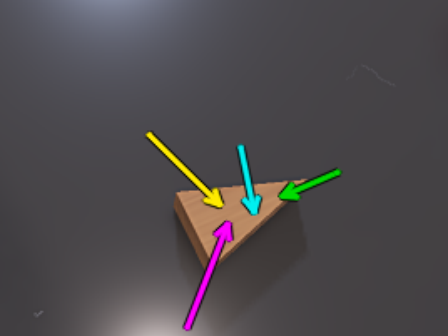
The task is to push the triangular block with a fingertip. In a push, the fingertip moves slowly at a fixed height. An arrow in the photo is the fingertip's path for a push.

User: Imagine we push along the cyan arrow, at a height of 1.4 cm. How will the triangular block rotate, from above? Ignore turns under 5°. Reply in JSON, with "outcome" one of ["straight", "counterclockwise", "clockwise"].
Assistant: {"outcome": "clockwise"}
